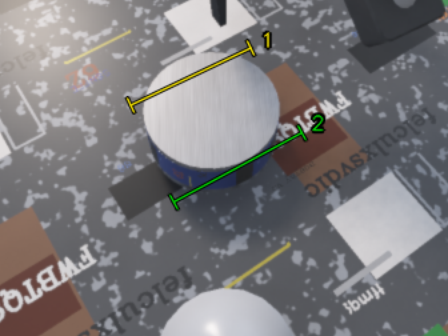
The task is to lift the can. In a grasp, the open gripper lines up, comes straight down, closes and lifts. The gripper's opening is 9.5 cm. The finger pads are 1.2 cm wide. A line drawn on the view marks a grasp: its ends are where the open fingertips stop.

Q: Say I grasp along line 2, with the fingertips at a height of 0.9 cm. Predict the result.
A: A finger catches its edge, and pushes it aside.
